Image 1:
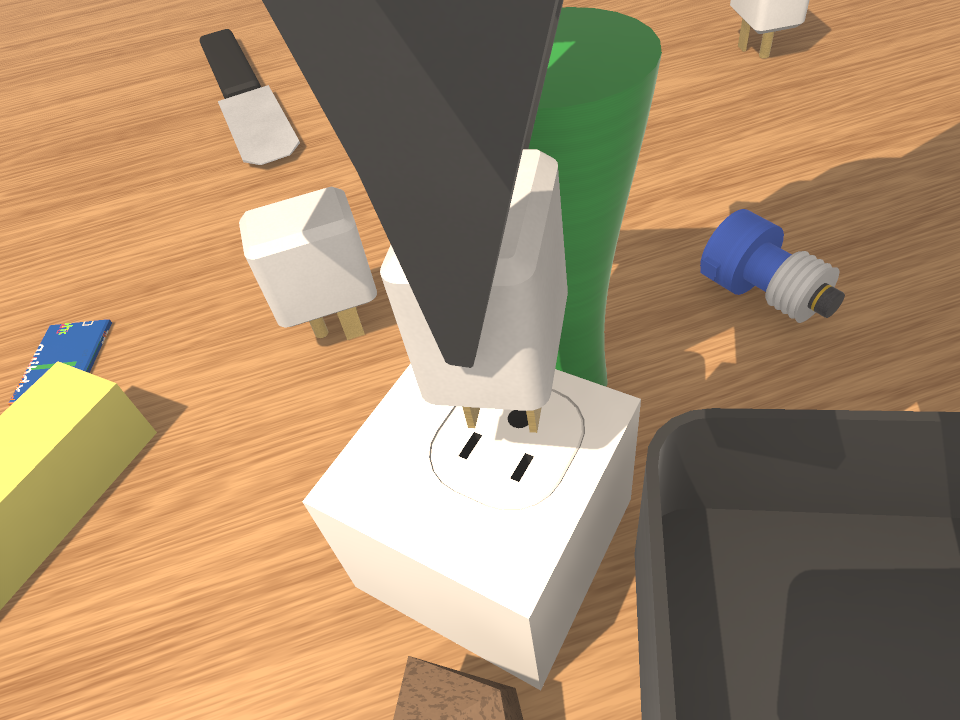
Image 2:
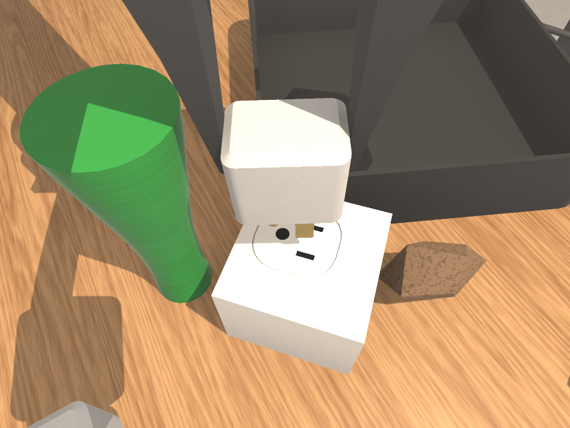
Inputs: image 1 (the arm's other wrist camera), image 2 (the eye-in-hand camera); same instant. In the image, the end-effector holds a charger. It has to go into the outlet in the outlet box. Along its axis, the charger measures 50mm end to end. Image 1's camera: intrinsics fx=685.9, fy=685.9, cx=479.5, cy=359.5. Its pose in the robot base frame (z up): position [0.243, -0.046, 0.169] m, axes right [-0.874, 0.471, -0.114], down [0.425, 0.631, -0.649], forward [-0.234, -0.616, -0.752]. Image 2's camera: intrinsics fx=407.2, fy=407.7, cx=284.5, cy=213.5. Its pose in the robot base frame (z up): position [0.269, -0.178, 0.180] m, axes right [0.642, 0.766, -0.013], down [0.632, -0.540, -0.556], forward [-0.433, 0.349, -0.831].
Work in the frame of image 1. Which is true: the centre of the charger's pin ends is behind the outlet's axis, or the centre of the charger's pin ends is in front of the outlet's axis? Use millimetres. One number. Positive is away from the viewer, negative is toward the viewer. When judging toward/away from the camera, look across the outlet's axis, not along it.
2.5

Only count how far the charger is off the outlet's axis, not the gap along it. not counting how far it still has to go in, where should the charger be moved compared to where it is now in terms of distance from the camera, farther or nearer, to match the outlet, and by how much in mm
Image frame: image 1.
nearer, 2.5 mm

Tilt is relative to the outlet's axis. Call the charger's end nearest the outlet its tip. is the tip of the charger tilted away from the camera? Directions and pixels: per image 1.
no

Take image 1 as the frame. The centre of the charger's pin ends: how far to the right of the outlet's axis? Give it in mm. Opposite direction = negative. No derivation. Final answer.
1.6

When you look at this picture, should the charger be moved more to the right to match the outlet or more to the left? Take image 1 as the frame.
left

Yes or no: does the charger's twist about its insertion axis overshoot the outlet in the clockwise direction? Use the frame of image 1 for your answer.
No

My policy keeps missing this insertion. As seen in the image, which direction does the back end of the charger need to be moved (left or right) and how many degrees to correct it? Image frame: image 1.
Right, 2 degrees

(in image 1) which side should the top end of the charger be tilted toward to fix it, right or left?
right
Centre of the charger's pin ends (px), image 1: (509, 399)
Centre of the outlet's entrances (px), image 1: (507, 438)
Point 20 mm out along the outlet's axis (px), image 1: (498, 380)
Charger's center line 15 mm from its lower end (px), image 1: (499, 350)
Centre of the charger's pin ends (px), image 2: (289, 221)
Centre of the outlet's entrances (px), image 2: (297, 237)
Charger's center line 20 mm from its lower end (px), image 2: (288, 189)
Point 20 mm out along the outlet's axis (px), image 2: (297, 208)
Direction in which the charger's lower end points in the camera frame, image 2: [0.03, 0.52, 0.85]
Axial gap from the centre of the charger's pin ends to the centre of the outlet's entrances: 10.4 mm
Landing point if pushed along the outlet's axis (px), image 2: (289, 235)
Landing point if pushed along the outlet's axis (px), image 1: (513, 427)

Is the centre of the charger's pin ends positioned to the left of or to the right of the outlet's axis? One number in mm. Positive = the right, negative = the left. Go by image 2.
-2.8

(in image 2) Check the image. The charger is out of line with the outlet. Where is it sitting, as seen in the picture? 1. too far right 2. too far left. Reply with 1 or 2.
2

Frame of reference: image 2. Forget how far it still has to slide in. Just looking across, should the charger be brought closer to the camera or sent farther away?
closer

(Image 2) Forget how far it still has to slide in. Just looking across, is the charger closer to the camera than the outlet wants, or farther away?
farther away
